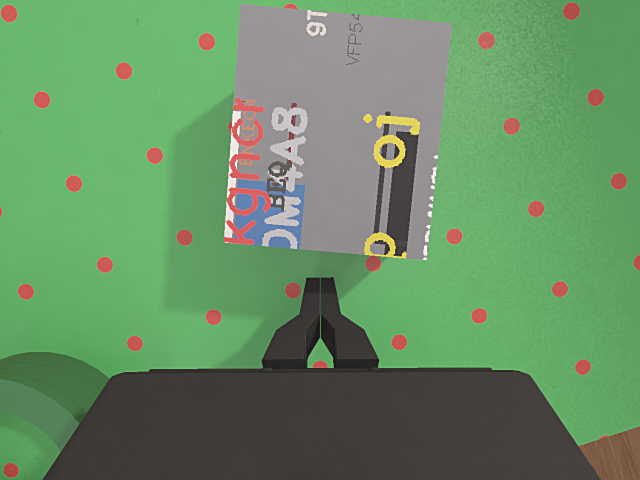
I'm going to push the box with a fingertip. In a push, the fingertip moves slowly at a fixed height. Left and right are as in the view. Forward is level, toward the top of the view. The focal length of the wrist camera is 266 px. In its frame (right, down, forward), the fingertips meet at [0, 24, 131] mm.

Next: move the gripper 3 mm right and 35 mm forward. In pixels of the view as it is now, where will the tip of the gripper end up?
[326, 217]

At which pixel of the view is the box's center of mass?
[332, 150]

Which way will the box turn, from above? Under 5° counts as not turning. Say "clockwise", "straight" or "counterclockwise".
straight
